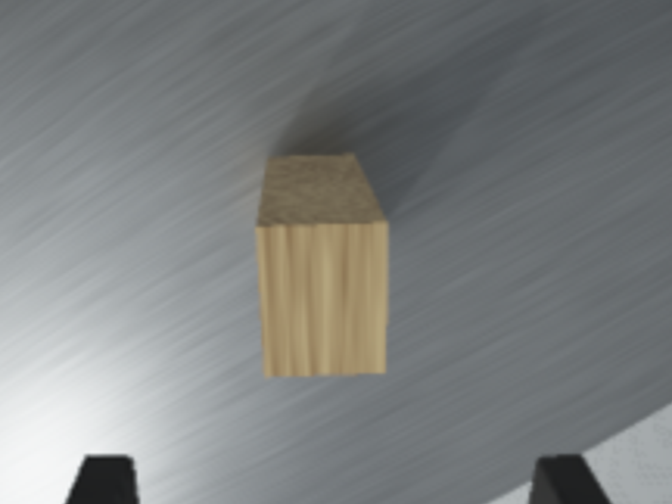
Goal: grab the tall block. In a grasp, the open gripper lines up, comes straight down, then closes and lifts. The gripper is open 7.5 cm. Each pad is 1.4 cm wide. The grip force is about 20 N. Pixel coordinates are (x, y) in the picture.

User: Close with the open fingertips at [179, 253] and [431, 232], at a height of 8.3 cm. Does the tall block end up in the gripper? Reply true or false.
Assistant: true
